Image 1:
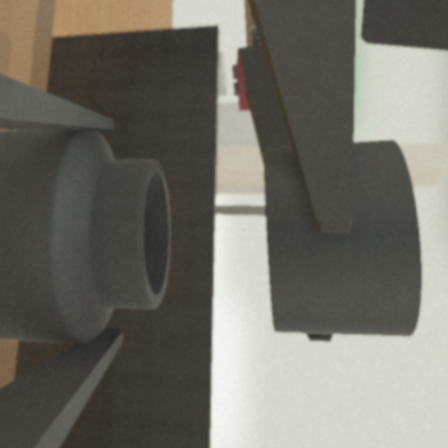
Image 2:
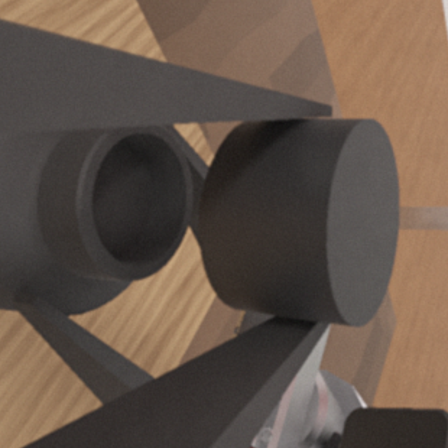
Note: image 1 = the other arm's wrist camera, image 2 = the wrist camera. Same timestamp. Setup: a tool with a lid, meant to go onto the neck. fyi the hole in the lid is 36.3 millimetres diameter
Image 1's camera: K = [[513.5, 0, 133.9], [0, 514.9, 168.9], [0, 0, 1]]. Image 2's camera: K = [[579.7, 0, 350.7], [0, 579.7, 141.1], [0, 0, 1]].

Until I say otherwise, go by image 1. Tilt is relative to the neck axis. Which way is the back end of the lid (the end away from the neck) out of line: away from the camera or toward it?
Toward it
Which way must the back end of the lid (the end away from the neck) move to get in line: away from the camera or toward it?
Away from the camera
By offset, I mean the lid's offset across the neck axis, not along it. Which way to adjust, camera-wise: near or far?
Far.
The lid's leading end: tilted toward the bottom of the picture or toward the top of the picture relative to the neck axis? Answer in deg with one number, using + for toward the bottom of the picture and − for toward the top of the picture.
1
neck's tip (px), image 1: (157, 233)
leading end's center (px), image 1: (269, 237)
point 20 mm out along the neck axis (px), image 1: (243, 233)
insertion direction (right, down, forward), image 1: [-0.97, 0.03, 0.25]
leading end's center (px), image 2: (255, 212)
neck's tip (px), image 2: (144, 198)
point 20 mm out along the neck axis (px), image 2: (221, 199)
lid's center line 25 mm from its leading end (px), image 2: (369, 220)
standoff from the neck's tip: 25.8 mm
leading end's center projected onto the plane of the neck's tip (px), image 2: (156, 211)
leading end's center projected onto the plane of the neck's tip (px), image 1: (153, 237)
